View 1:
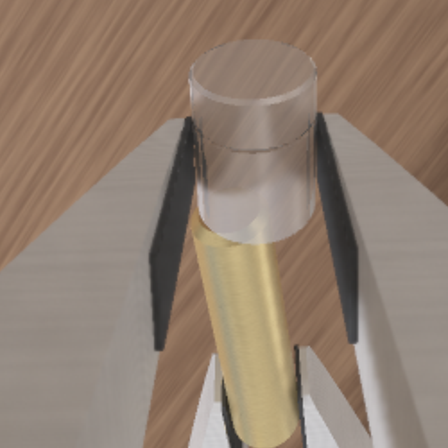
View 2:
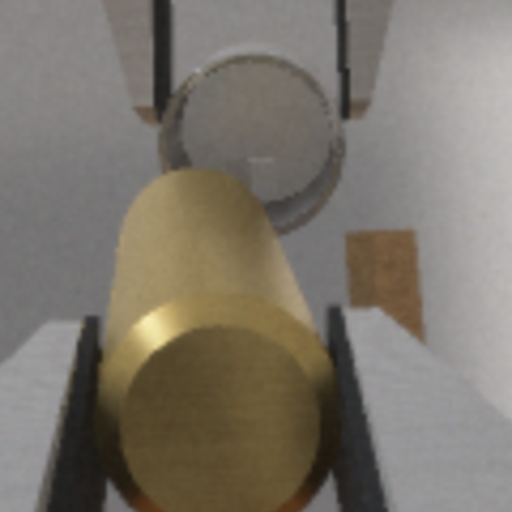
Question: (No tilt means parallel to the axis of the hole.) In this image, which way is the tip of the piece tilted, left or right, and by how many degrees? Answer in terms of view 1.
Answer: Left, 6 degrees
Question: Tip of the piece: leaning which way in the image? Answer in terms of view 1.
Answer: Left
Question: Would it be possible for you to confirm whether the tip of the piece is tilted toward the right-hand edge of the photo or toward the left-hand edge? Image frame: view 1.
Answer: It is tilted toward the left-hand edge.
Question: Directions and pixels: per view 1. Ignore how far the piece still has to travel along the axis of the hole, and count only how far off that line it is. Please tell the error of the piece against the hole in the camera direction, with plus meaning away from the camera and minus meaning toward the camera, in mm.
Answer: +10 mm
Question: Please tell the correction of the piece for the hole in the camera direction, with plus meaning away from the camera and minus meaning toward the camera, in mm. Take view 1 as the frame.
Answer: -10 mm
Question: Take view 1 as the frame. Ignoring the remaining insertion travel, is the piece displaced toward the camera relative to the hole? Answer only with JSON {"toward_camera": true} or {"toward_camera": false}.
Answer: {"toward_camera": false}
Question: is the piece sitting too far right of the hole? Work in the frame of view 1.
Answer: no
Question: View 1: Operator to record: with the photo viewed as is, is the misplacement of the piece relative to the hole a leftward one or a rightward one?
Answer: Leftward
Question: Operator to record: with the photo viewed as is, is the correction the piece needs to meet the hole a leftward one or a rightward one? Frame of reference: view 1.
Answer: Rightward
